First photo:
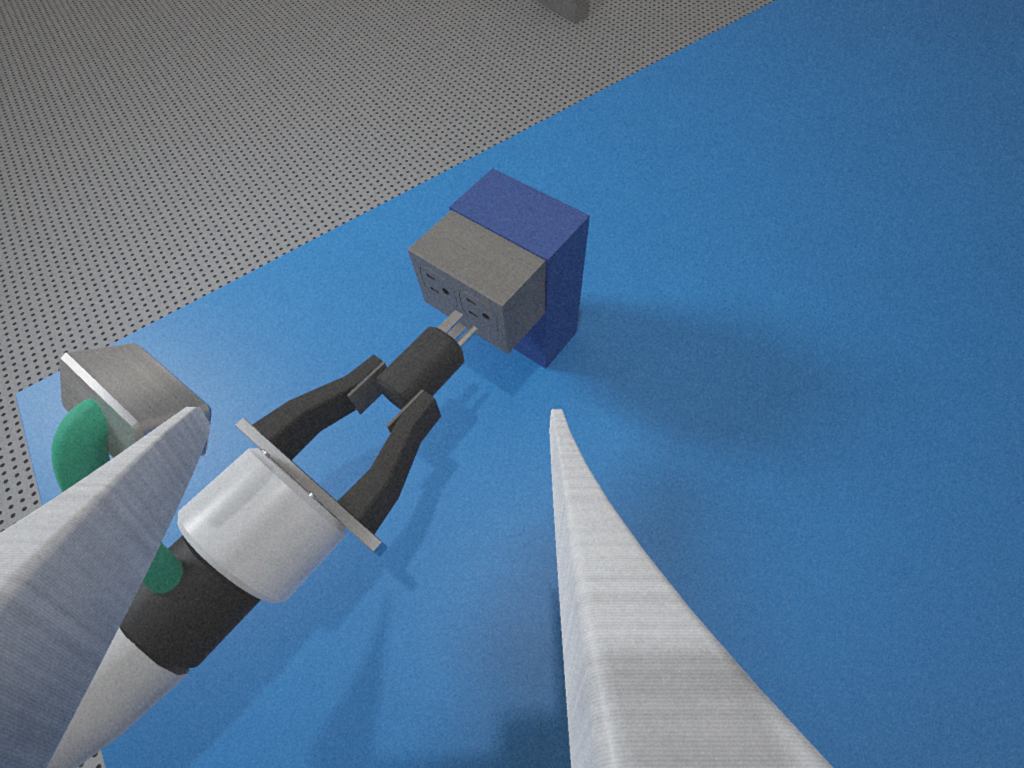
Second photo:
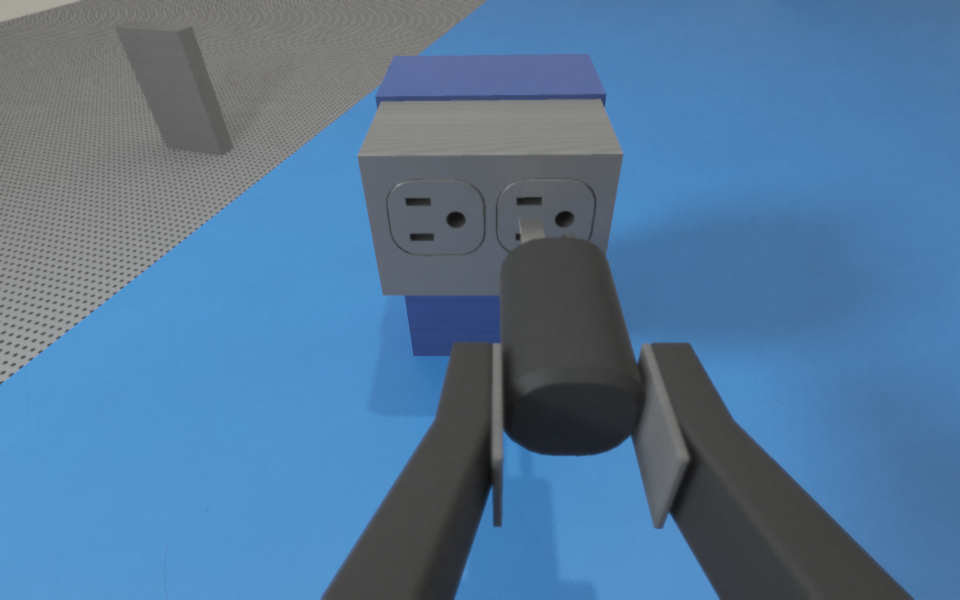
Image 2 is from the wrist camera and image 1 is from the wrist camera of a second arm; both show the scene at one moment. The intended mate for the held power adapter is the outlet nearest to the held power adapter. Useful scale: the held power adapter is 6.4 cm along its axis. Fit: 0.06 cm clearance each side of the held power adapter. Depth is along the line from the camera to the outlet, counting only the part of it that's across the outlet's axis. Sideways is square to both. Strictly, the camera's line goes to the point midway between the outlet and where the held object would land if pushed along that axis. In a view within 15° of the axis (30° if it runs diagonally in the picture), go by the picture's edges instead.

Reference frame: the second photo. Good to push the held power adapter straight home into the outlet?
Yes. It's lined up and straight, so guide it straight in.
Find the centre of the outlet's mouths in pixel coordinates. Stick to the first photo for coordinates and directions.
[478, 312]
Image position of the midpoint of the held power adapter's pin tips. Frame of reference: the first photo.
[467, 323]
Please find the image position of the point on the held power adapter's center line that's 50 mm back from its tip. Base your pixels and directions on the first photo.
[411, 381]
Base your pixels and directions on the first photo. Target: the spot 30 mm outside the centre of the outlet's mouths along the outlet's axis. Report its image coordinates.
[446, 345]
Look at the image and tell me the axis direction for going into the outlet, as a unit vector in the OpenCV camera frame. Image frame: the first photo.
[0.61, -0.71, 0.34]
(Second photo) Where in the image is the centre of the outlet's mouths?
[545, 219]
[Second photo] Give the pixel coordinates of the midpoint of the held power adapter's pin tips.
[547, 238]
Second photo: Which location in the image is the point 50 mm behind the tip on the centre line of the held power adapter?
[565, 367]
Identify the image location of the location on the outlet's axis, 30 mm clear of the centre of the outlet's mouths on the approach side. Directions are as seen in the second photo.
[553, 281]
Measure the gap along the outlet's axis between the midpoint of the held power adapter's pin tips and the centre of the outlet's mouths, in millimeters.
10.2 mm
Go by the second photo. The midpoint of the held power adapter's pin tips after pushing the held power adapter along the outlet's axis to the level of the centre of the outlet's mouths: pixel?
[544, 219]
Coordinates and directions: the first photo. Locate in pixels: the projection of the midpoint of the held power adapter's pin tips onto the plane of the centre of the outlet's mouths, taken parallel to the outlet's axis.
[478, 312]
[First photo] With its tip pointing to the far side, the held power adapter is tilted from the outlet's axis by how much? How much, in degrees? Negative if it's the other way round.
0
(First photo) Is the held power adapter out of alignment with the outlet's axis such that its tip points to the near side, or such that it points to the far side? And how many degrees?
0°
